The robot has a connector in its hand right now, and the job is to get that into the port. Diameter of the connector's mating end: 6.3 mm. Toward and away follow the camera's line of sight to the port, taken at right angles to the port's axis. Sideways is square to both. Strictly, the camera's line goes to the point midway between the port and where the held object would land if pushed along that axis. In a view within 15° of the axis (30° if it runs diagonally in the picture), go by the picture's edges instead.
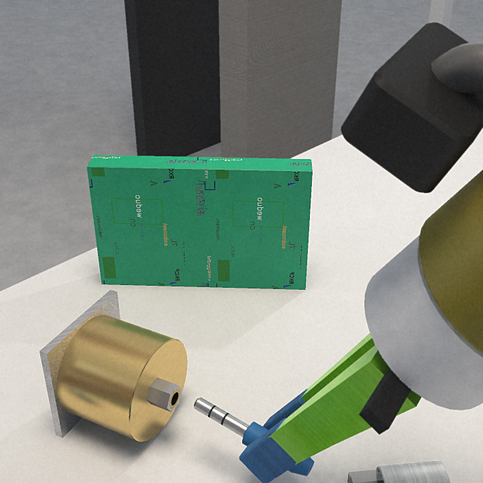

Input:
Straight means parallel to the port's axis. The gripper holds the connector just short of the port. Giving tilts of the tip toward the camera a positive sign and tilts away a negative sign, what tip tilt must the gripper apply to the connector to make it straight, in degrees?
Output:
-4.4°

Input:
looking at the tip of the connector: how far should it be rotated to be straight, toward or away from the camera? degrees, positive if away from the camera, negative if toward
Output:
+4.4°

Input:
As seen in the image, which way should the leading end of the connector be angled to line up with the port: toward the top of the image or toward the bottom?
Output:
bottom

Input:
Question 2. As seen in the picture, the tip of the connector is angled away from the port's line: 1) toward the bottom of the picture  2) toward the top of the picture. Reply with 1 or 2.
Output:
2

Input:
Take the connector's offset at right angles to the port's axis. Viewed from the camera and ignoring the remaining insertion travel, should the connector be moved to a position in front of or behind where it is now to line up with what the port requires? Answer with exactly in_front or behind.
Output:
behind

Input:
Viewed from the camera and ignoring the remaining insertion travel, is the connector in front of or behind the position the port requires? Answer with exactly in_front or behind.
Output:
in_front

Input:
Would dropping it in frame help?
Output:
Yes
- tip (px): [196, 402]
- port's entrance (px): [174, 398]
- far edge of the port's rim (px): [177, 399]
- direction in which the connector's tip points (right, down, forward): [-0.85, -0.40, 0.35]
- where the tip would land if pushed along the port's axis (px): [174, 393]
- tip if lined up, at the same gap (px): [196, 407]
